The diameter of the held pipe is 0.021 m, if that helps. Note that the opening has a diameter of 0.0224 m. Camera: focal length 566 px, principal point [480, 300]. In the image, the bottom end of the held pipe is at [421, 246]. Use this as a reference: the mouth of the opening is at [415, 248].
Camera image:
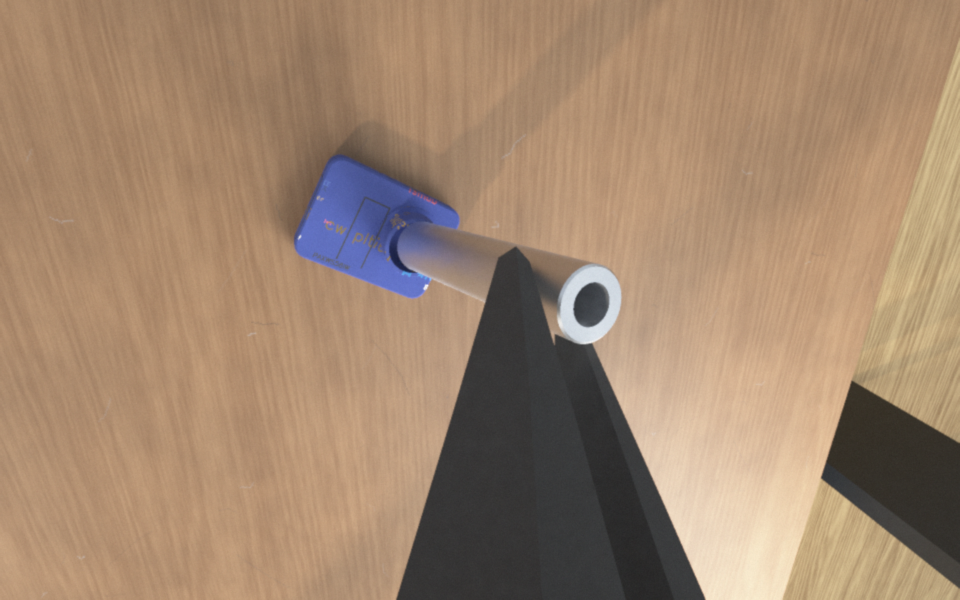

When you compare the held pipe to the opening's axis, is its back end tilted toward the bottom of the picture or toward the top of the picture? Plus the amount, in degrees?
Up, 9°
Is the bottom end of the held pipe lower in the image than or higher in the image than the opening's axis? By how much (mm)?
Higher, 2 mm
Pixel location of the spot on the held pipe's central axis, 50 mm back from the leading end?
[478, 266]
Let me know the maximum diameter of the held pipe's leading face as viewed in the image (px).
50 px
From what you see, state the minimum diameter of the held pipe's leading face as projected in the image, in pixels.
46 px
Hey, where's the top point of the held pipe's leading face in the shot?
[418, 221]
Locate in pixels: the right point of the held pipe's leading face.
[443, 243]
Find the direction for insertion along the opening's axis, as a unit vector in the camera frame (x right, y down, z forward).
[-0.31, -0.39, 0.87]
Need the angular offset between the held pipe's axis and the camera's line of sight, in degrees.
24°
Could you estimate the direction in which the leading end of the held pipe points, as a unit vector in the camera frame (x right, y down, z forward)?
[-0.48, -0.22, 0.85]
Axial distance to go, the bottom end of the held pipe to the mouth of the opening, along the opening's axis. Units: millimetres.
4 mm
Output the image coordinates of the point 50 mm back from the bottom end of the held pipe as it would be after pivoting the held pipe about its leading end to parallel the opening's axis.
[452, 290]
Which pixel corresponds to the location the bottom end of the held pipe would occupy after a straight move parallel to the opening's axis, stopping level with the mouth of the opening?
[418, 243]
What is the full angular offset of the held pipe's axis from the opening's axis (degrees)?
14°
